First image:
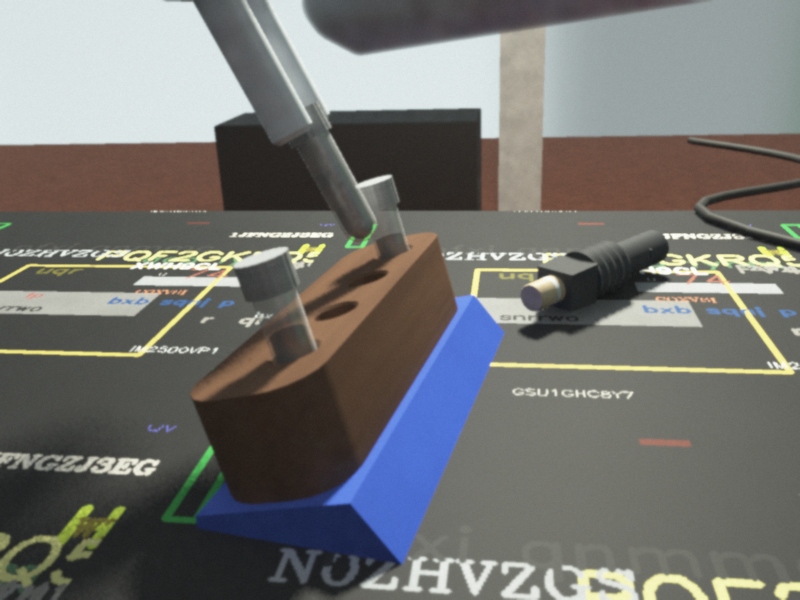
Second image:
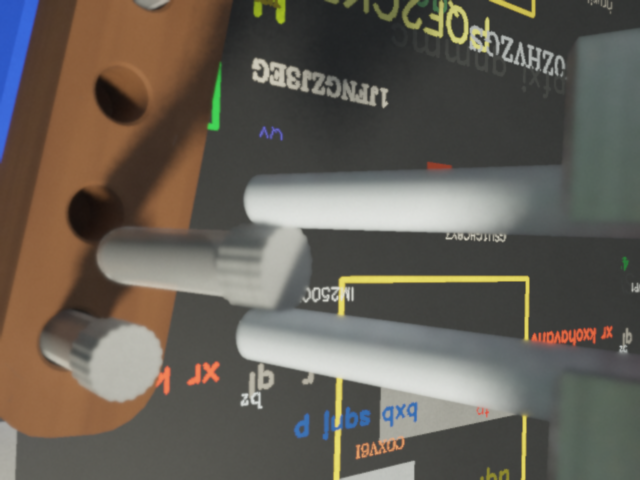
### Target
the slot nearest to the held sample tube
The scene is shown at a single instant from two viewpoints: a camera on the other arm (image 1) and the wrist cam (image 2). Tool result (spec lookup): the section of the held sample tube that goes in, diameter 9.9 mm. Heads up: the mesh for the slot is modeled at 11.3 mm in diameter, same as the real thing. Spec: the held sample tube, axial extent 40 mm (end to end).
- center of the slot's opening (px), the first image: [367, 278]
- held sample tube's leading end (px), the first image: [367, 239]
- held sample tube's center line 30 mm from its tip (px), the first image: [315, 144]
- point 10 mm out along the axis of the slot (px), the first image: [356, 244]
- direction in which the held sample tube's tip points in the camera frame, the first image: [0.47, 0.85, 0.24]
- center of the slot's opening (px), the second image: [98, 213]
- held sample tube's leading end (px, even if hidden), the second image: [110, 253]
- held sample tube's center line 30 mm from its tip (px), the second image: [235, 264]
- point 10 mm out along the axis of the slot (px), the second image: [122, 214]
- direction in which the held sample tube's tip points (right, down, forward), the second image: [-0.85, -0.04, 0.53]
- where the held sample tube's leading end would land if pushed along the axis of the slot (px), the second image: [89, 250]
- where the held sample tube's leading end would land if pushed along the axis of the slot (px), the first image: [376, 269]

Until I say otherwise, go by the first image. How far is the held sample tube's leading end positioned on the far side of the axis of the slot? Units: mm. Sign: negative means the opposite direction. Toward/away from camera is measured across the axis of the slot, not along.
+6.6

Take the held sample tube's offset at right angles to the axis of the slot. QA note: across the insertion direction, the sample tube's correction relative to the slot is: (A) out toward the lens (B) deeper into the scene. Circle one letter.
A

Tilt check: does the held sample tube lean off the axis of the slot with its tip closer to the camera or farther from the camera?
closer

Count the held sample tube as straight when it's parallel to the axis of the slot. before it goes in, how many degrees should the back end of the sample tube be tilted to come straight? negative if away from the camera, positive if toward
+2.1°

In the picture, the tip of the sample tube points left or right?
right

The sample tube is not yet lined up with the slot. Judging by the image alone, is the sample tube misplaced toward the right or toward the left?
Toward the right

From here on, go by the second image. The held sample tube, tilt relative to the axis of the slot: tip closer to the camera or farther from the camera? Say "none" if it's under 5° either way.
closer

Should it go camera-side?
No.

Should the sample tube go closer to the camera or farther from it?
Farther

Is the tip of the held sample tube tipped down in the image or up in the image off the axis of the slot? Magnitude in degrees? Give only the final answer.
down, 1.4°
